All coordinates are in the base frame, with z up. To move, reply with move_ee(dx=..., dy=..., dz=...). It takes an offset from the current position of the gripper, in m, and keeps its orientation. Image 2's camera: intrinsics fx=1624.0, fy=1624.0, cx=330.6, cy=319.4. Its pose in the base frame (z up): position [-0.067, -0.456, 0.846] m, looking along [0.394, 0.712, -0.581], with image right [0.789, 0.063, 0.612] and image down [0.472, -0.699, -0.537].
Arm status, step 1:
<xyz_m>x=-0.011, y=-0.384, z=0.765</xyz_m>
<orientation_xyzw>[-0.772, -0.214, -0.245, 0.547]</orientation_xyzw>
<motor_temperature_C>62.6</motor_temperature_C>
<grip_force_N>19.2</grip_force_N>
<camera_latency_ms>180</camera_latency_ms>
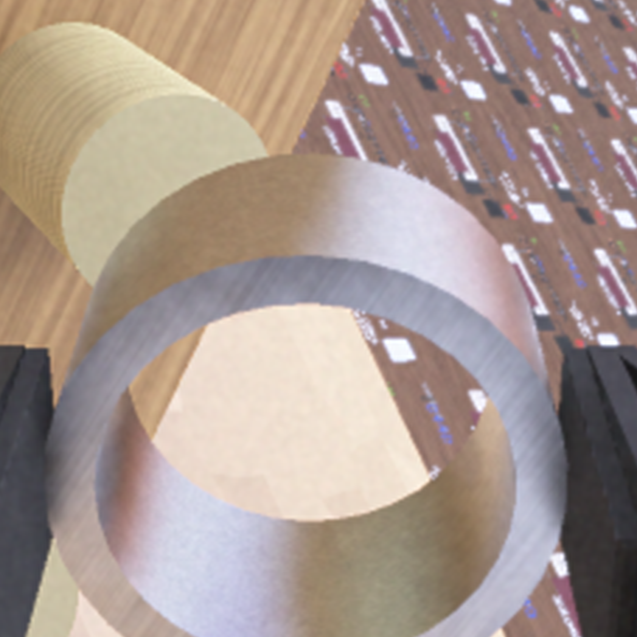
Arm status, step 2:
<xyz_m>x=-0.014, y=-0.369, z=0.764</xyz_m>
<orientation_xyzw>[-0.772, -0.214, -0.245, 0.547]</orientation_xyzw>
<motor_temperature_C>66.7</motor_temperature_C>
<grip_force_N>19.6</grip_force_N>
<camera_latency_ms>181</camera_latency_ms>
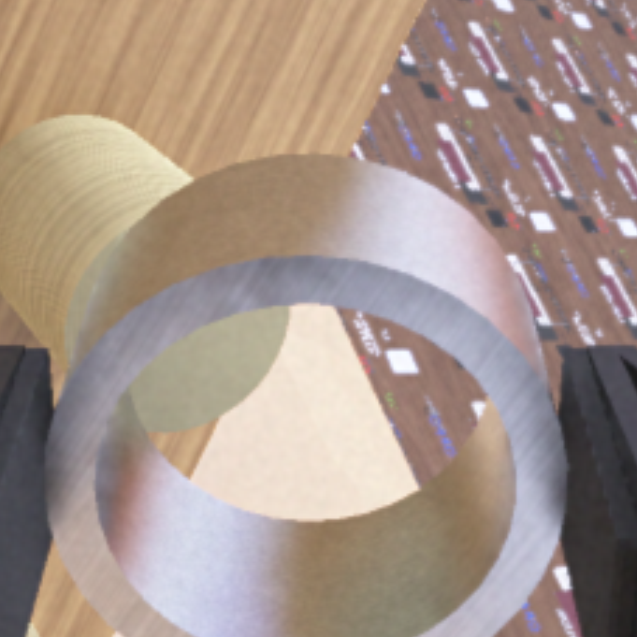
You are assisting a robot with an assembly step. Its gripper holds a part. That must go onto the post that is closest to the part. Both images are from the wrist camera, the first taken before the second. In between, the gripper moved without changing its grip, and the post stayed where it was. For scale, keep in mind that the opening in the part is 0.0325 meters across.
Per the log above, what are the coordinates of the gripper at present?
x=-0.014, y=-0.369, z=0.764

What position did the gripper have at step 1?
x=-0.011, y=-0.384, z=0.765

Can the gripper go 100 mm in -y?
move_ee(dx=0.000, dy=-0.100, dz=0.000)
